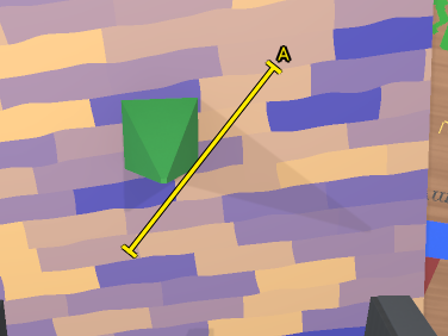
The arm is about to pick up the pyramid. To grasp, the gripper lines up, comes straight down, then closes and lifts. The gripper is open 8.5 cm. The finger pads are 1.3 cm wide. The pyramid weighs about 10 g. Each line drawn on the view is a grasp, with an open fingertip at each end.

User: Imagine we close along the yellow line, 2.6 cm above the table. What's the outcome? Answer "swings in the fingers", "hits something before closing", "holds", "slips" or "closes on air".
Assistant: slips
